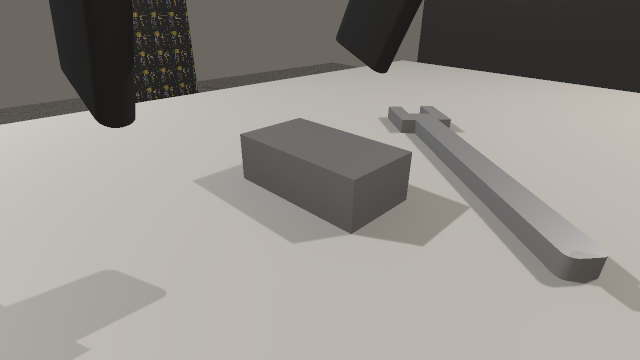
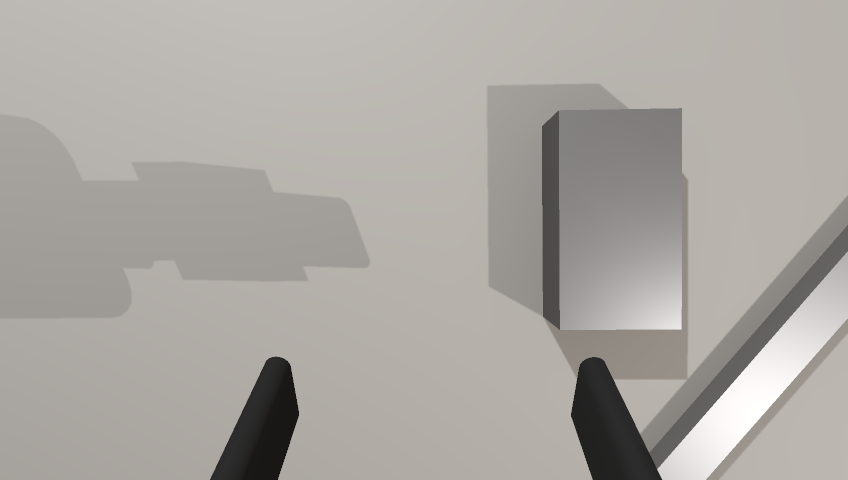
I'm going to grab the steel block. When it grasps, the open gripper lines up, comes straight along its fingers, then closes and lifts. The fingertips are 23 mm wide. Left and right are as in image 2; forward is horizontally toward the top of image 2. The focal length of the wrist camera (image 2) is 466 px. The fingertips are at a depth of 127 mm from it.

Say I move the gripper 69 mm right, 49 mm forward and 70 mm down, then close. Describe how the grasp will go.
It's held firmly, and lifts cleanly.

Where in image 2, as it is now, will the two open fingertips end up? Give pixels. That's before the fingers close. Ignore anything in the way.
[507, 217] and [690, 216]

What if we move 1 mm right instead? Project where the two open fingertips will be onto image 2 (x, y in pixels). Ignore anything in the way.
[299, 389] and [578, 389]

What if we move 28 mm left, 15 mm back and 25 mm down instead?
[234, 409] and [465, 410]
